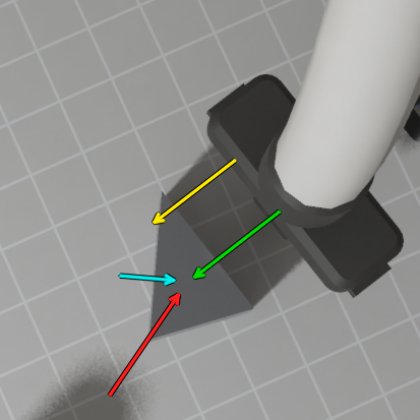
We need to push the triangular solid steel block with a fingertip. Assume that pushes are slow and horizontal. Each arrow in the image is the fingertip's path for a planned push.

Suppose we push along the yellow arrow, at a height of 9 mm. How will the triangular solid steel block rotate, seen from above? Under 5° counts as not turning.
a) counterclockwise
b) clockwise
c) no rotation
a

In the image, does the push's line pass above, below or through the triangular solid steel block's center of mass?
Above it

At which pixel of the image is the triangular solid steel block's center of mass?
(186, 282)
